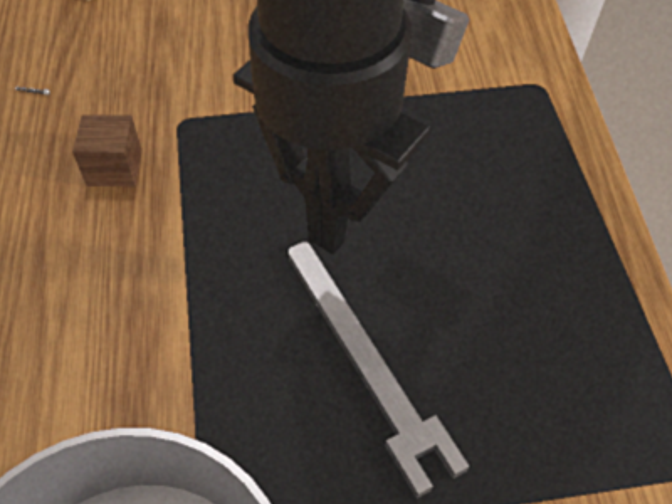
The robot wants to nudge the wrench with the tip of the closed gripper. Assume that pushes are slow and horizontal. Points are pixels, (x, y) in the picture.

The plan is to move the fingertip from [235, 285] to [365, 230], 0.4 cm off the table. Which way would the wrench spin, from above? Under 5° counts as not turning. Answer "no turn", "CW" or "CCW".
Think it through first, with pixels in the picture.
In the picture, it goes mostly right.
The center of mass is at [370, 365].
The push's line passes above the center of mass.
Pushing right, above the center of mass, turns it clockwise.
Answer: CW
